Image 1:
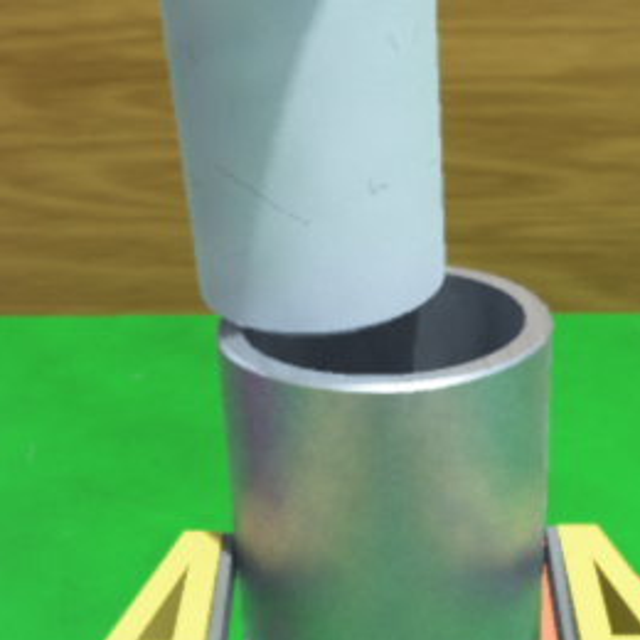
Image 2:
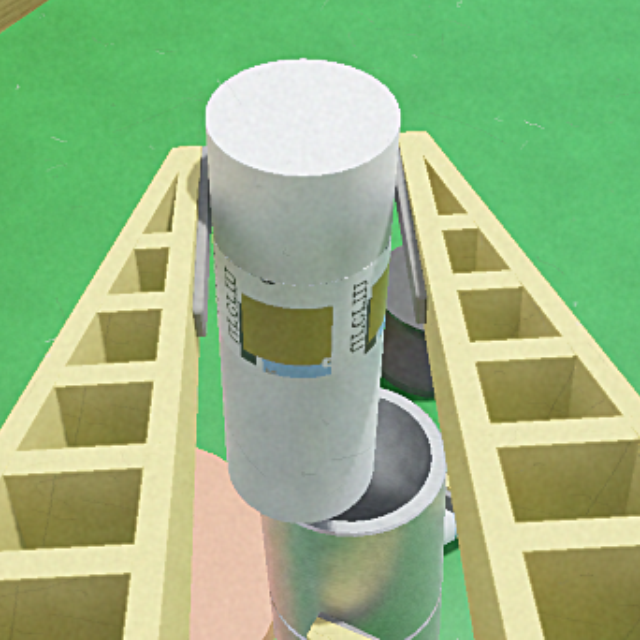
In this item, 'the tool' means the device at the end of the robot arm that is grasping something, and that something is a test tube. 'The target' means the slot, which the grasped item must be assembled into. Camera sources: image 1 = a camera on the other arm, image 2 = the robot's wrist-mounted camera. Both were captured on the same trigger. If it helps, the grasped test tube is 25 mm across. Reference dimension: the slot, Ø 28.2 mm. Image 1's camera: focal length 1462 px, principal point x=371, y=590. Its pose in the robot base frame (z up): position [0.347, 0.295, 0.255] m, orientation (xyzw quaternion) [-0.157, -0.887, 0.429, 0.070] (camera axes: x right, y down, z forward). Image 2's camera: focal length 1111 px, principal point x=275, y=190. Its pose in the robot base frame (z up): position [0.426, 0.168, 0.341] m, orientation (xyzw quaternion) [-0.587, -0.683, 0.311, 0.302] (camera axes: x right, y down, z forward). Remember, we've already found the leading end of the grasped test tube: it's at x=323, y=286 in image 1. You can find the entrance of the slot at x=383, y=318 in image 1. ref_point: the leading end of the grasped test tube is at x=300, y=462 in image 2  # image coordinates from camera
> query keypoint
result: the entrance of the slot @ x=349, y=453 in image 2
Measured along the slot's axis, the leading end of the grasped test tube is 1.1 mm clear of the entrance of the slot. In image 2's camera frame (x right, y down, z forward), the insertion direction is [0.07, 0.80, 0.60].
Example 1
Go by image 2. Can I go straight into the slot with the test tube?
Not yet. Swing the test tube's back end 3.1 deg to the left and 3.6 deg further from the camera, pivoting on its tip. Move the test tube 9 mm to the right and 2 mm further from the camera. Then slide it straight in.
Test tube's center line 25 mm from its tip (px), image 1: x=301, y=36
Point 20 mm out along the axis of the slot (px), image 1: x=377, y=112
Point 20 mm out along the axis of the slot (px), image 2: x=346, y=372
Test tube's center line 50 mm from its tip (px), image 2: x=301, y=250
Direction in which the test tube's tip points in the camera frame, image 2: [0.01, 0.76, 0.65]
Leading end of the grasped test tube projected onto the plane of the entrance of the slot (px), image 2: x=300, y=467
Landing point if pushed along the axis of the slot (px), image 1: x=323, y=296
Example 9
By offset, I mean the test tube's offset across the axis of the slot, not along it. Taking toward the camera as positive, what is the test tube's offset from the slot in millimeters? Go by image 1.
-7 mm
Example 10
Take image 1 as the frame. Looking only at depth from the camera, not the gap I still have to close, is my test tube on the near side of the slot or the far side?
It's on the far side.
